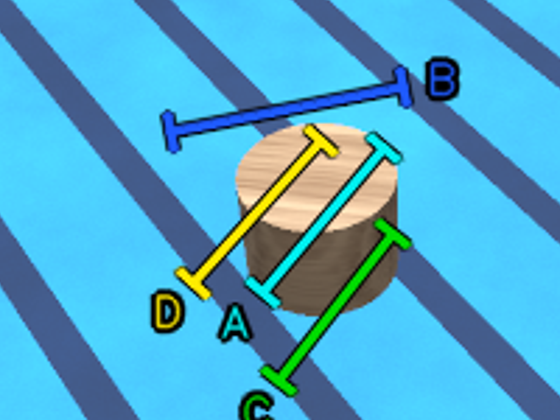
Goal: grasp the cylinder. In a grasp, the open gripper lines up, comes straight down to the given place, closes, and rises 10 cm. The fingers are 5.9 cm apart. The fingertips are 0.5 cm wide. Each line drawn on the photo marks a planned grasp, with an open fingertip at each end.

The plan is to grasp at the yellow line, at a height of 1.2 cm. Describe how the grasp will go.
It slips out as the fingers close.
